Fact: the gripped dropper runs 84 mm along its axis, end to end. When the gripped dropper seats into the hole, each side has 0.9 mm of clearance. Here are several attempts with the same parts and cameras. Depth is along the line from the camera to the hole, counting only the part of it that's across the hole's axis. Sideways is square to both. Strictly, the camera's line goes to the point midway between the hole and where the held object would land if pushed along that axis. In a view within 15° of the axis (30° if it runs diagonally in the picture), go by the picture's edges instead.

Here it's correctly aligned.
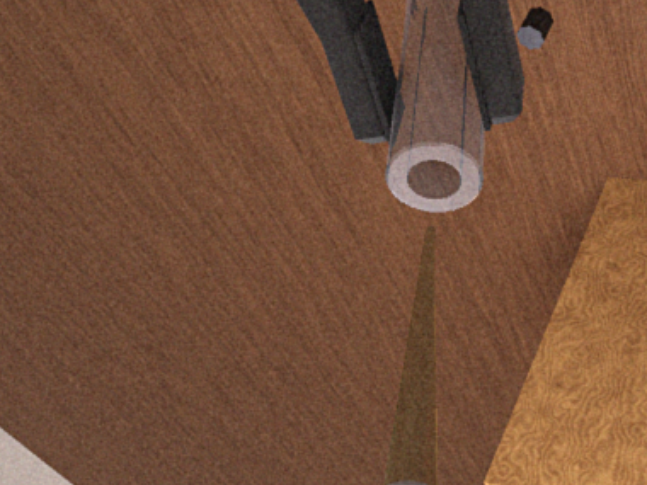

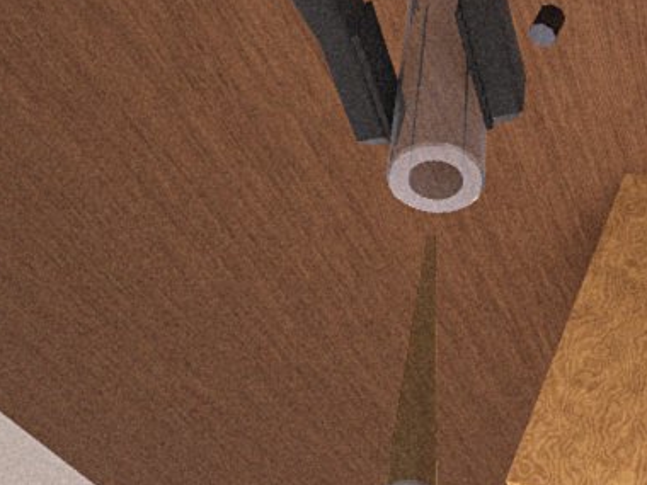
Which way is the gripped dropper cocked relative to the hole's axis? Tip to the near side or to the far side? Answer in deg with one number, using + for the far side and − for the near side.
+2
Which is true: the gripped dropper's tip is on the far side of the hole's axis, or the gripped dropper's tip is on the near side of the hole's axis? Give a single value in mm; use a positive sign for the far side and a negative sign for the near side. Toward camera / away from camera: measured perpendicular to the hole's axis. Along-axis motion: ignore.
+2

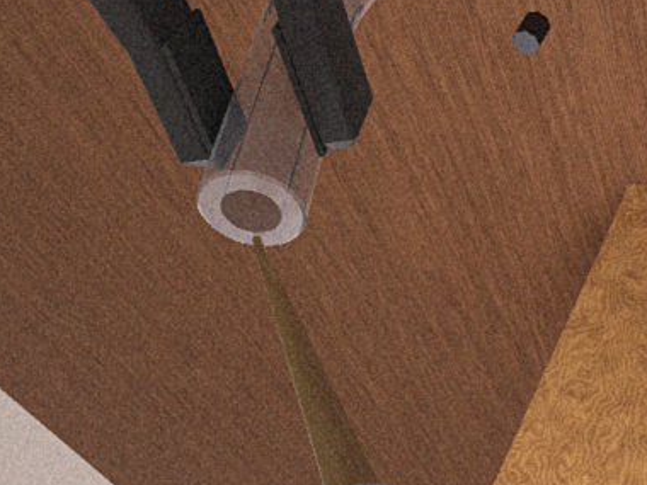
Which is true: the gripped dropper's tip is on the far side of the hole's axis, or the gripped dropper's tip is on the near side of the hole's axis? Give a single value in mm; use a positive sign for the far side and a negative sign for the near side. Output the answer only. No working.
+4

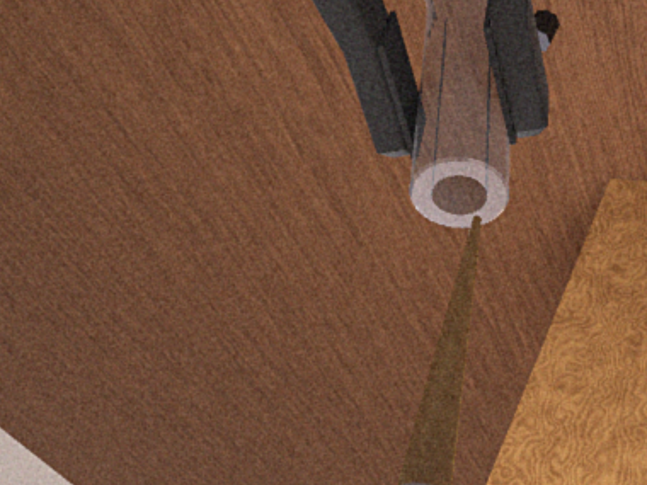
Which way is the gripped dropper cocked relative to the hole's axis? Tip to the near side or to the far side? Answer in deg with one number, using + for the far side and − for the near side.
-4
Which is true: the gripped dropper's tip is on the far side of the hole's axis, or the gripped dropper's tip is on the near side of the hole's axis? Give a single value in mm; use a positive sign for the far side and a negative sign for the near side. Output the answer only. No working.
-2

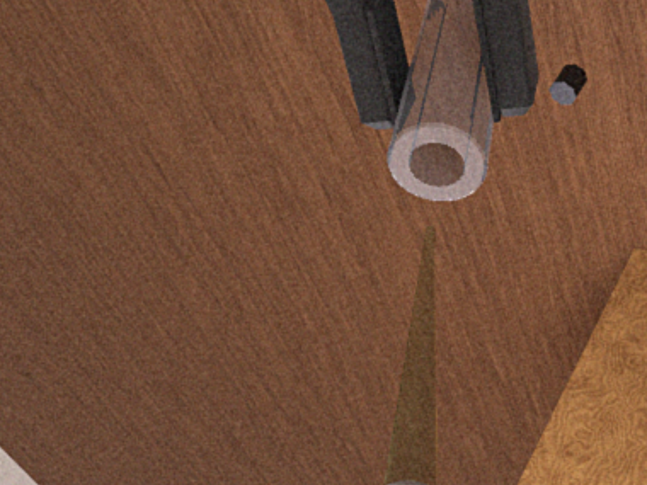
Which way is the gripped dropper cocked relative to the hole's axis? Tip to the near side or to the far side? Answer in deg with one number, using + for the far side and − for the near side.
-3
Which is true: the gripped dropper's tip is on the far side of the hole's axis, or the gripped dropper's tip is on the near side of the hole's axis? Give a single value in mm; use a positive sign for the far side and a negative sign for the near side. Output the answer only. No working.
+5

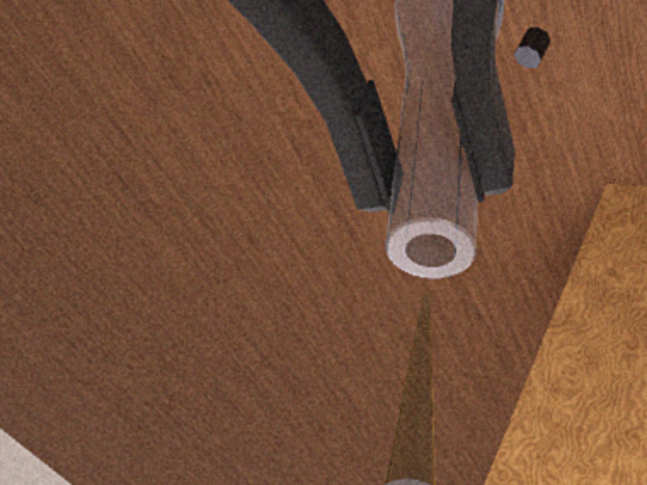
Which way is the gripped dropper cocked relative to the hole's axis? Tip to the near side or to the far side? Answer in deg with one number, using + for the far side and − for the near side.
+17
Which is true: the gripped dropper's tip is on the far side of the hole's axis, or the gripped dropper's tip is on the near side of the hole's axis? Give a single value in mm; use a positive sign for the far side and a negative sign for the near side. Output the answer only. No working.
-1

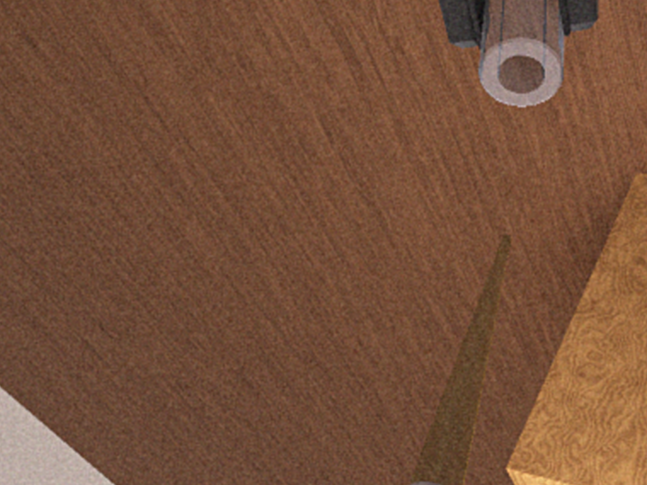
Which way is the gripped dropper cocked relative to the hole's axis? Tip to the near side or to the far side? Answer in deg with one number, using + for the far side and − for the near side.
0
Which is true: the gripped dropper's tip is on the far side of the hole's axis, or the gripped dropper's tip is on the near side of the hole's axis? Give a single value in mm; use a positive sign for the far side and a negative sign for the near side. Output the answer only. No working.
-3

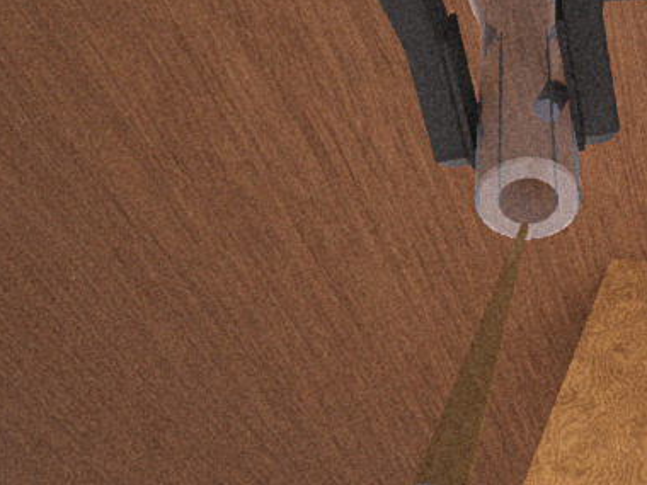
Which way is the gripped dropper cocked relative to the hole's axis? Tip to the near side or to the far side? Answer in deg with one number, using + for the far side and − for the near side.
-8
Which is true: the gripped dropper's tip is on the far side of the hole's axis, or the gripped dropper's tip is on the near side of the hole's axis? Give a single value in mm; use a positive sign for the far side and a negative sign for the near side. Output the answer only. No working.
+4
